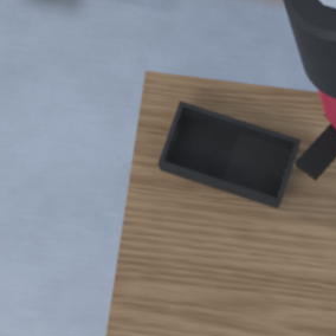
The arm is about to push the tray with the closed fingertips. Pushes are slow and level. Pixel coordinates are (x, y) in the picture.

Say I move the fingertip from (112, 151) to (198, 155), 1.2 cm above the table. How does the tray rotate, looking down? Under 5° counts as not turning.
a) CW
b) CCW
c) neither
c

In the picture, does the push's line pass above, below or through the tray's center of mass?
Through it

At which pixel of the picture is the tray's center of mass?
(229, 156)

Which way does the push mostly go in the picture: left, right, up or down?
right
